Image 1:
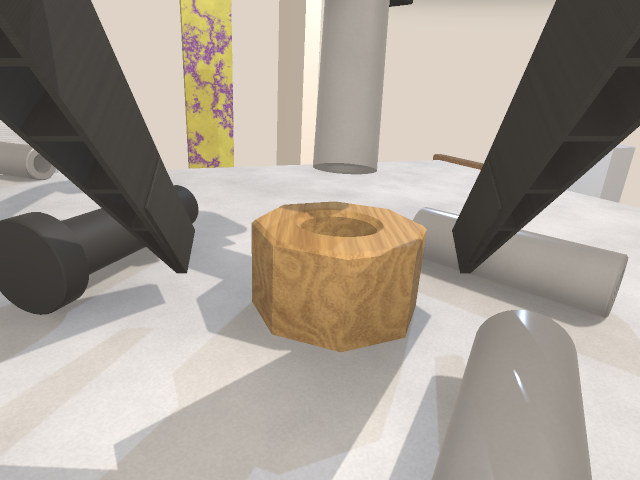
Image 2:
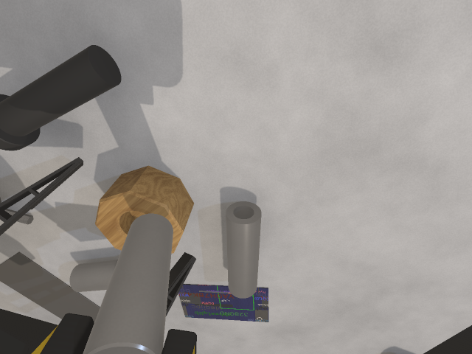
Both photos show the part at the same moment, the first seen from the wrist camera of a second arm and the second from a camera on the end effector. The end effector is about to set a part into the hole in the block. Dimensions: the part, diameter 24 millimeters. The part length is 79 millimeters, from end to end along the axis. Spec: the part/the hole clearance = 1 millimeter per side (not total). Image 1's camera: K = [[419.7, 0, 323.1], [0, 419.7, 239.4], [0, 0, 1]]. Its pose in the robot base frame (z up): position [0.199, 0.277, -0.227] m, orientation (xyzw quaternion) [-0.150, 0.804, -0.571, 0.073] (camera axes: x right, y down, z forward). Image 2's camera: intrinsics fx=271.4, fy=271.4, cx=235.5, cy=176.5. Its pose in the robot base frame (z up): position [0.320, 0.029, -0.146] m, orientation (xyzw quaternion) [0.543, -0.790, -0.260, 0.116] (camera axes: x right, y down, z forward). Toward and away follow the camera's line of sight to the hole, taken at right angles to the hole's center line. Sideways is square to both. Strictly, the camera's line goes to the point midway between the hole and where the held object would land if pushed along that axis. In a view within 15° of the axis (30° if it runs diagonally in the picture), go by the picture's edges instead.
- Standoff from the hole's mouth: 14.4 mm
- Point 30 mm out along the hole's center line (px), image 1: (345, 131)
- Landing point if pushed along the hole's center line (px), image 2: (160, 215)
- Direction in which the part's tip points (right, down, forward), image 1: [-0.07, 1.00, 0.01]
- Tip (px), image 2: (151, 232)
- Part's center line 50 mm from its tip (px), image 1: (354, 35)
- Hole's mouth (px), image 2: (137, 228)
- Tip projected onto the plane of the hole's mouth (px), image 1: (342, 206)

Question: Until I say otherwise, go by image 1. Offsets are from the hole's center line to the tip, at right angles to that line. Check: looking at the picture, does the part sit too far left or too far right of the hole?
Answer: Too far right

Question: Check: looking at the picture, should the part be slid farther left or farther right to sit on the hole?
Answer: Farther left
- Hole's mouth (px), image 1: (339, 222)
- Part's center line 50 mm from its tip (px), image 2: (136, 299)
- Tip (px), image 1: (344, 169)

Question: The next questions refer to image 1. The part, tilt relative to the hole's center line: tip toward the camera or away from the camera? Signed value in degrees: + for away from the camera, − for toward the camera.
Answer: -19

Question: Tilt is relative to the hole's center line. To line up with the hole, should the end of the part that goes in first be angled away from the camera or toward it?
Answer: away

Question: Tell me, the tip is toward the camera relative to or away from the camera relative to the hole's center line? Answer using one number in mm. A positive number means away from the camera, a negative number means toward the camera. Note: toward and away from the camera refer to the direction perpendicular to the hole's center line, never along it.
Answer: 20.8

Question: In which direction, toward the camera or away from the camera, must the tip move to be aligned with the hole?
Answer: Toward
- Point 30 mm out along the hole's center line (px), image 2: (115, 266)
